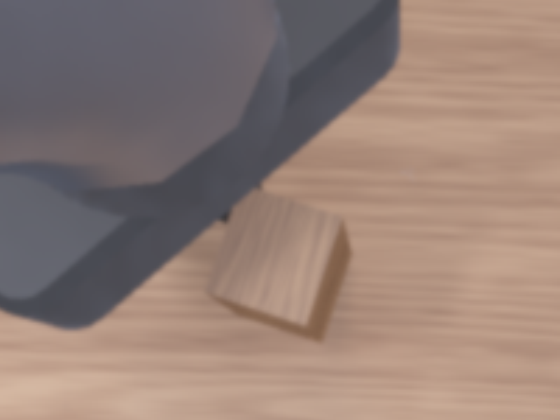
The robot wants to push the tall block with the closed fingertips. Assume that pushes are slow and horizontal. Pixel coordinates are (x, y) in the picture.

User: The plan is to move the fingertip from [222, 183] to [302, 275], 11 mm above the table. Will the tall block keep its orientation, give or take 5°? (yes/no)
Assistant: no
